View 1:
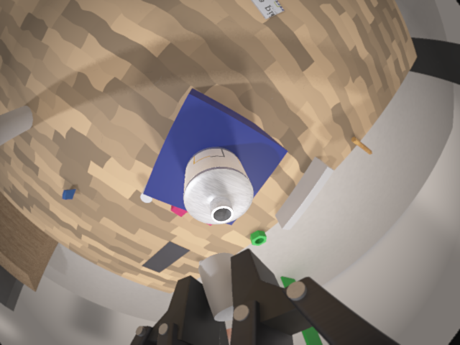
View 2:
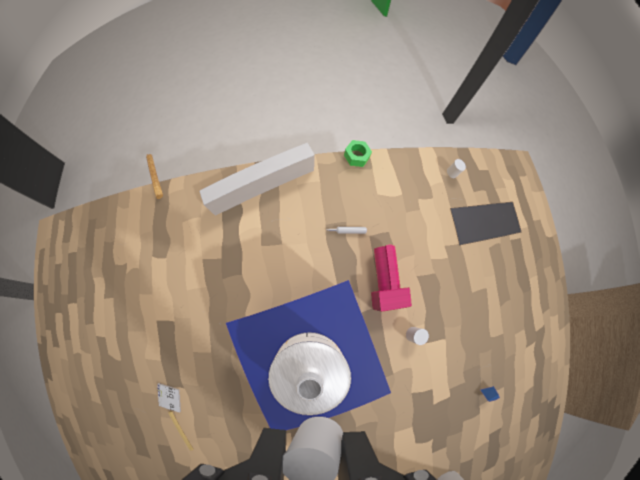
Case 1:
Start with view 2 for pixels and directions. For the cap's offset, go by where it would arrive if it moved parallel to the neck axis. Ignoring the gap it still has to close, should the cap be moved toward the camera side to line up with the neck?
Yes

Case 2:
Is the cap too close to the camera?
No.

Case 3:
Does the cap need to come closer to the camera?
Yes.

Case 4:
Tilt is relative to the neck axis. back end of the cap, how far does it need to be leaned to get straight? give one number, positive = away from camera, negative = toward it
+3.1°

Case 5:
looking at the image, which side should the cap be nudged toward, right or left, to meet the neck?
left

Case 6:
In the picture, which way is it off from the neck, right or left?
right

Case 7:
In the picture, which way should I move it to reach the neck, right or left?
left

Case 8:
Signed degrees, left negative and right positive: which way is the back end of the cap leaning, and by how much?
-10.8°

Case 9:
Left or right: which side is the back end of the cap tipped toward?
Left

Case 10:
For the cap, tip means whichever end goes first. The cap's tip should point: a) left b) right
a
